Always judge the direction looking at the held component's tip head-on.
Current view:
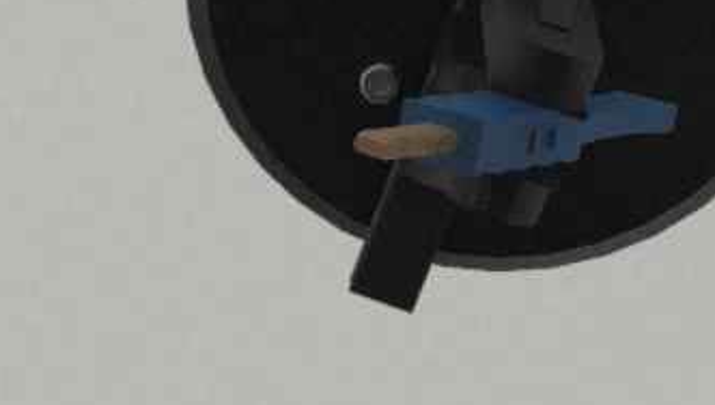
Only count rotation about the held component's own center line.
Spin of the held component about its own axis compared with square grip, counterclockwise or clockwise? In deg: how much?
Counterclockwise, 13 deg
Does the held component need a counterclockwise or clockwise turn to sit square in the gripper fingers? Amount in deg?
Clockwise, 13 deg
